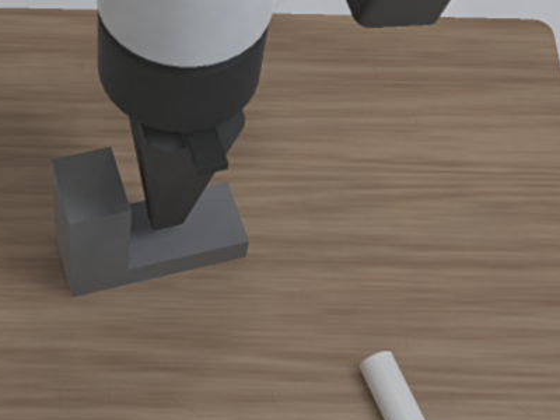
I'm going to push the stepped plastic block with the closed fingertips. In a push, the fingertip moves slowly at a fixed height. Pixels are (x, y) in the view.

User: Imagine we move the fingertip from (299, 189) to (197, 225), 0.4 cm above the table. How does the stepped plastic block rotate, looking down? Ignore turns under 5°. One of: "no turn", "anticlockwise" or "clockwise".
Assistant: no turn
